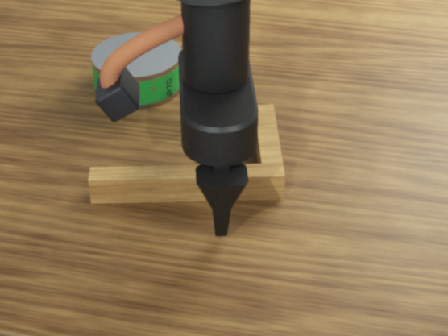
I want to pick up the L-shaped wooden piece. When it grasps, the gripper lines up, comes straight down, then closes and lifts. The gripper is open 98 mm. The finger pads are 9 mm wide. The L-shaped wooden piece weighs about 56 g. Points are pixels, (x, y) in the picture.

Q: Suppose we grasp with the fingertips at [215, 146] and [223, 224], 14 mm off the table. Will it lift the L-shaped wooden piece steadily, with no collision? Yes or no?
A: Yes
